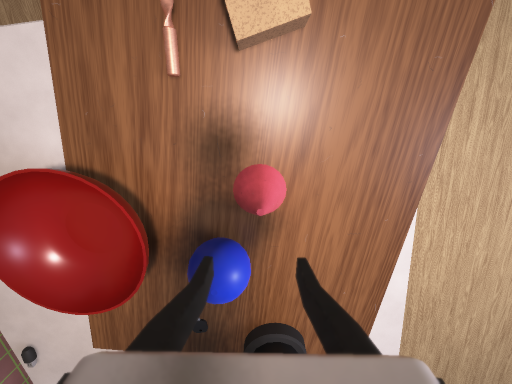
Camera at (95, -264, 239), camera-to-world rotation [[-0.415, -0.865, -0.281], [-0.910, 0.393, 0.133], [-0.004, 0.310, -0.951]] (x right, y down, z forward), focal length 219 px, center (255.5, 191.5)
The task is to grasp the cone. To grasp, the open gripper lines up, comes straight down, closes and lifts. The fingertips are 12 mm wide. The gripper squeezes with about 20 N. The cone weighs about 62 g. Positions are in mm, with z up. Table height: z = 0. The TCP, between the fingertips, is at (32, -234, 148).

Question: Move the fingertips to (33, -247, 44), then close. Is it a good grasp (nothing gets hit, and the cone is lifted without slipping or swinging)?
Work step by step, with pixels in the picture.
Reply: Open fingertips: (246, 190) and (289, 191)
Their height above the table: 44 mm
Way in: clear.
The fingers overlap it by 9 mm from their tips.
They meet a corner or a slope.
That's too steep for friction to hold.
Answer: No.
